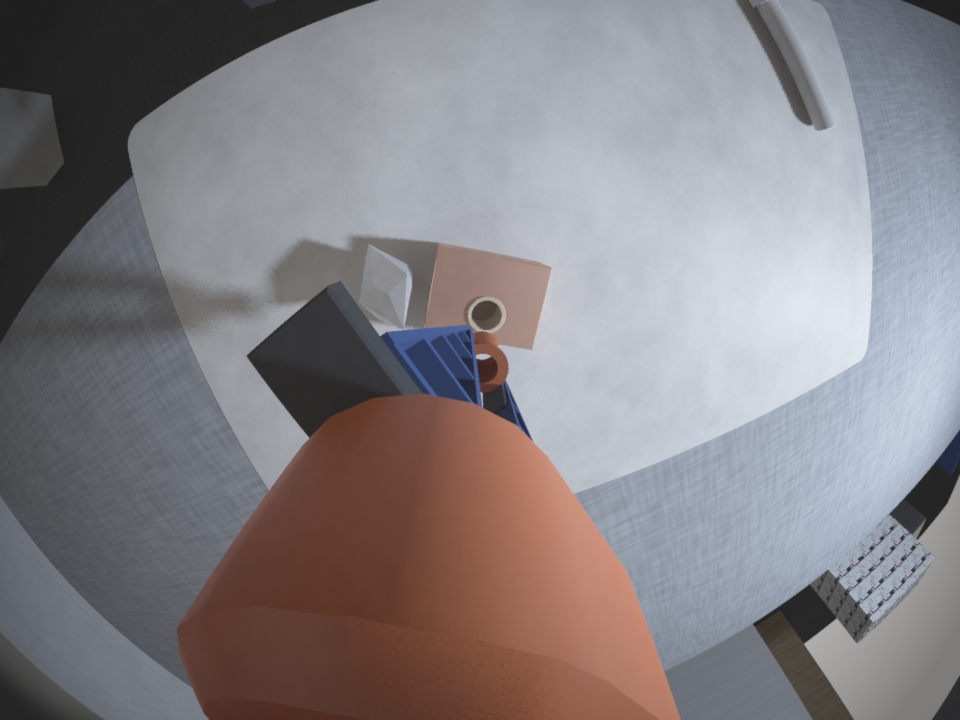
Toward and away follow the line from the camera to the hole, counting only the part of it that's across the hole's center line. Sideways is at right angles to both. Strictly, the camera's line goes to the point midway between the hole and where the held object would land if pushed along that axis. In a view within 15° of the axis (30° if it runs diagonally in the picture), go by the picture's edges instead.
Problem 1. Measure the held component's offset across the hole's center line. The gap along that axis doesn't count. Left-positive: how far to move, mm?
-8.2 mm
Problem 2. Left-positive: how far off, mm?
8.2 mm
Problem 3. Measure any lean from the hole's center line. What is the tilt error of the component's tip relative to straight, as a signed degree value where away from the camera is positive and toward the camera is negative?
+4.3°
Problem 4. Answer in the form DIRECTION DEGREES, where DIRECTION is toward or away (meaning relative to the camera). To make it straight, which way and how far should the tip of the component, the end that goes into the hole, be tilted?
toward 4.3
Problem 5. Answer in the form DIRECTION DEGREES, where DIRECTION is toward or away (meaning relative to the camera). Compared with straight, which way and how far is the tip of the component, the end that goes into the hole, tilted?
away 4.3
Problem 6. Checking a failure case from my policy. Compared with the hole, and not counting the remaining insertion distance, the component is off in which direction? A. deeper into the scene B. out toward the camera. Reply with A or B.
A
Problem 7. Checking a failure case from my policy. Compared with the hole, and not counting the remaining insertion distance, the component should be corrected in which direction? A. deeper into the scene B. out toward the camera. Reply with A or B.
B
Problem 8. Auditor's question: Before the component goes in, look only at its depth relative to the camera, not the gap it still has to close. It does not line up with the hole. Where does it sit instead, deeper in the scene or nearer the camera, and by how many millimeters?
Deeper in the scene, 2.1 mm
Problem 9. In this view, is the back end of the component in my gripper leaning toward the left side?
Yes
